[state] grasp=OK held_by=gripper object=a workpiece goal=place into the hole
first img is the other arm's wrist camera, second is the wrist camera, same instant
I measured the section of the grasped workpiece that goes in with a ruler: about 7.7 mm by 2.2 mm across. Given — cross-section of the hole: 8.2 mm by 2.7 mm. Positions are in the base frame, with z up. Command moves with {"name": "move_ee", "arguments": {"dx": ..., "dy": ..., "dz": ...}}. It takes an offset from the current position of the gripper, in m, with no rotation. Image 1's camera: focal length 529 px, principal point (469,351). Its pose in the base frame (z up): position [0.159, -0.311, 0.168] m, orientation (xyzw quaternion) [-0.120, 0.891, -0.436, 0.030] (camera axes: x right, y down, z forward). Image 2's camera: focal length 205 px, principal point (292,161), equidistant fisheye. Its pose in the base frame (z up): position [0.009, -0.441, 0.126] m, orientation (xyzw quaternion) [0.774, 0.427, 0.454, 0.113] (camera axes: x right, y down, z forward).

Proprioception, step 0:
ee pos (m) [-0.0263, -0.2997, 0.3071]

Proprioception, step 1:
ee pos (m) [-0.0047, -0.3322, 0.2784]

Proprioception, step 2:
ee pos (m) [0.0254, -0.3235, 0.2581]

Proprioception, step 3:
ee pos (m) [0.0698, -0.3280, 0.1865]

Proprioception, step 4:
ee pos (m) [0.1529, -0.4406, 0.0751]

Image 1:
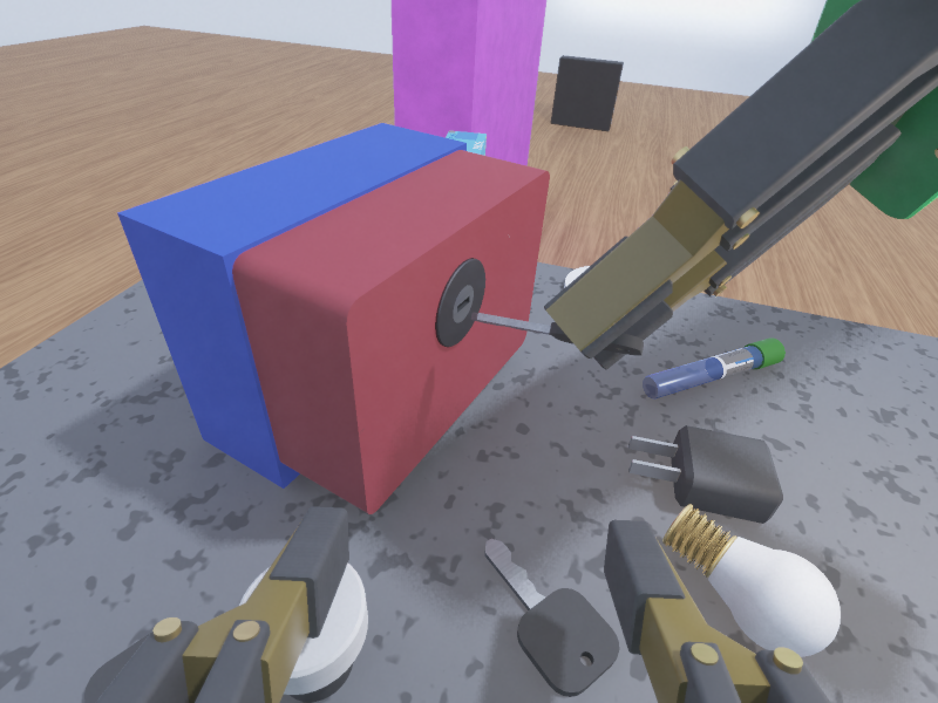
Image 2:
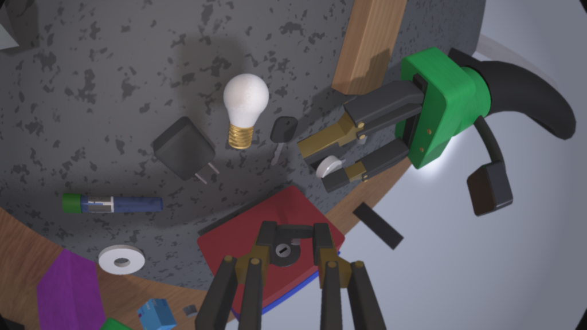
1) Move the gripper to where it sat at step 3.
{"name": "move_ee", "arguments": {"dx": -0.0831, "dy": 0.1126, "dz": 0.1114}}
